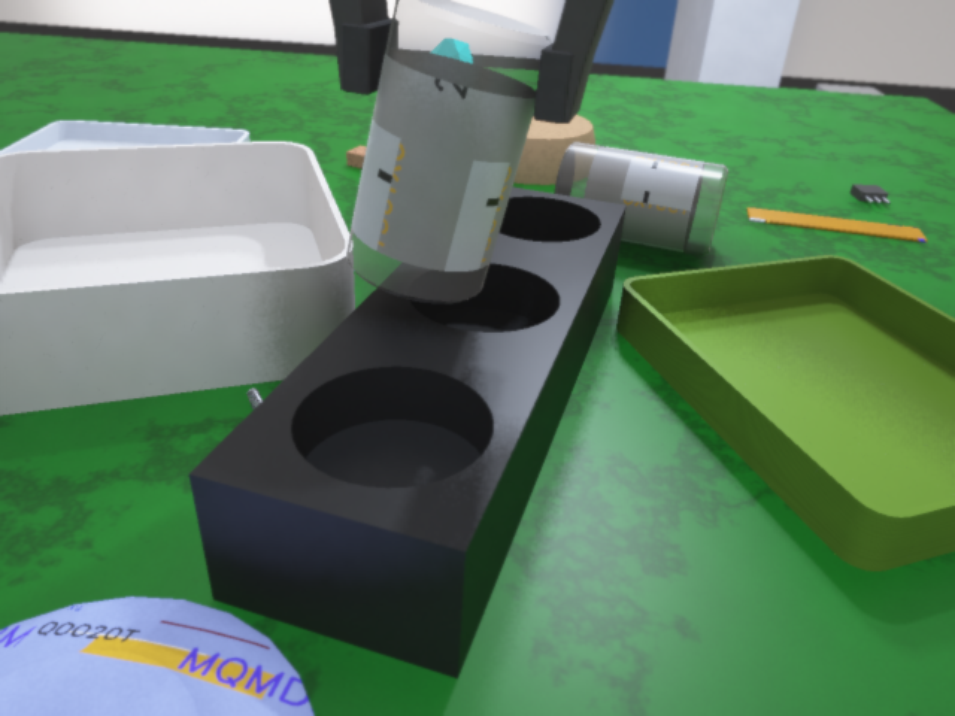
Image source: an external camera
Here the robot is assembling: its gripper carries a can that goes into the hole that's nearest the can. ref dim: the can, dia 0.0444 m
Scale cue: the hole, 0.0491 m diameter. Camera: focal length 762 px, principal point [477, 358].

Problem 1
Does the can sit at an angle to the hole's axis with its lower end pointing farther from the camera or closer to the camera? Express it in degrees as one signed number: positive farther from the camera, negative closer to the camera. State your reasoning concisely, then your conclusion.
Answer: If it were straight, the can would be seen about 64° from end-on
It's seen about 67° from end-on
Its upper end leans 67 - 64 = 3° farther from the camera, so its lower end points closer to the camera
Answer: -3
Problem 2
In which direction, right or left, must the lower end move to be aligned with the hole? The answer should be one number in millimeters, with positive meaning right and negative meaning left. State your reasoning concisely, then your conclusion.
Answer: Lower end at [414, 273], hole at [484, 294]
Gap along the axis ≈ 5.9 mm
Pushed straight in, it lands at [414, 289]
Its miss has a component of 70.6 px left
Scale that way ≈ 3.1 px/mm
Offset = 70.6 / 3.1 = 22.8 mm
Answer: 22.8
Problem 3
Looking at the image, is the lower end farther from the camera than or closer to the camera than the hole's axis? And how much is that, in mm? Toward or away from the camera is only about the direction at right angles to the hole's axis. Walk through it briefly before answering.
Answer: Lower end at [414, 273], hole at [484, 294]
Gap along the axis ≈ 5.9 mm
Pushed straight in, it lands at [414, 289]
Its miss has a component of 1.9 px farther from the camera
Scale that way ≈ 1.41 px/mm
Offset = 1.9 / 1.41 = 1.3 mm
Answer: 1.3 mm farther
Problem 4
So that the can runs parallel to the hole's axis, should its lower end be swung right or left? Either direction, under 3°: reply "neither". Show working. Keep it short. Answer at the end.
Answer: Lower end at [414, 273]
50 mm back along its center line: [452, 117]
If it were straight, that would be at [415, 113]
The difference has a component of 36.6 px right
At about 3.5 px/mm, that's 36.6 / 3.5 = 10.5 mm
Its upper end leans asin(10.5 / 50) = 12° that way, so its lower end points left
Answer: right
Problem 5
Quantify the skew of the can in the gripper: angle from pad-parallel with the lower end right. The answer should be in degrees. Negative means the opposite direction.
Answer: -9
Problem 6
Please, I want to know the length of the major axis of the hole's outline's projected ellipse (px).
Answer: 152
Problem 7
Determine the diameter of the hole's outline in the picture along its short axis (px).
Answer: 69
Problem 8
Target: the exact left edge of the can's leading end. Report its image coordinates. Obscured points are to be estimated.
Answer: [351, 258]
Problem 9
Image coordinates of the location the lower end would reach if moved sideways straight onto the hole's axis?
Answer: [485, 278]
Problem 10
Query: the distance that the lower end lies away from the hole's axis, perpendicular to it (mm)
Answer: 22.8
